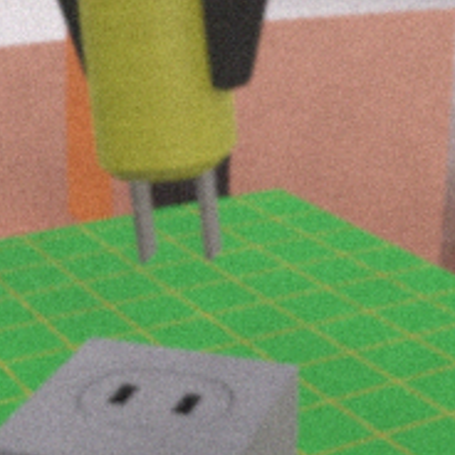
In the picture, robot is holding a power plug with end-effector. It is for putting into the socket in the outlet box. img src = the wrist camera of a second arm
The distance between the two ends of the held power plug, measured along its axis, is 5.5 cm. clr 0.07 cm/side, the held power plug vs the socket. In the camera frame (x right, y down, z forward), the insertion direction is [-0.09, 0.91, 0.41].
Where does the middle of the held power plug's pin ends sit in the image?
x=181, y=257
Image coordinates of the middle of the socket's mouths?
x=155, y=398
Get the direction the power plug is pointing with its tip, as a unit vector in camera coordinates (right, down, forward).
[0.03, 0.92, 0.39]
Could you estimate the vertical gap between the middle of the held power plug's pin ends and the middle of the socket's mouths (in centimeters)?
2.32
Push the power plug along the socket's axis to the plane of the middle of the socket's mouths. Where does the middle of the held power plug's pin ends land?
x=182, y=372
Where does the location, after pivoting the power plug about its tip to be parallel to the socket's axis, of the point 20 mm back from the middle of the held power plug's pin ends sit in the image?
x=181, y=151
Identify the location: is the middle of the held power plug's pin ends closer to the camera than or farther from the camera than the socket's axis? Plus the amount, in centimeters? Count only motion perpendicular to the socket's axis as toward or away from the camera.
1.09 cm farther
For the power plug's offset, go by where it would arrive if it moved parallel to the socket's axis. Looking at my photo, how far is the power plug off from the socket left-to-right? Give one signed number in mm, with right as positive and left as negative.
+5.4 mm
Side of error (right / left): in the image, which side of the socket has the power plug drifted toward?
Right
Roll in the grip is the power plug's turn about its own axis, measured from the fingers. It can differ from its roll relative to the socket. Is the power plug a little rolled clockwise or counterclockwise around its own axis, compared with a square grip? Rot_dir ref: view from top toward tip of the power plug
counterclockwise
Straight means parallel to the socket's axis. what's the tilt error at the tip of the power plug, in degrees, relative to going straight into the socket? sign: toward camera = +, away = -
+3°
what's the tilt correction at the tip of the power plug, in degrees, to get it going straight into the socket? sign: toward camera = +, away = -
-3°
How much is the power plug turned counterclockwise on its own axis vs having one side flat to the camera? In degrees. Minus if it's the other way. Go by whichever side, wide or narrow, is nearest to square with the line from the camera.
-19
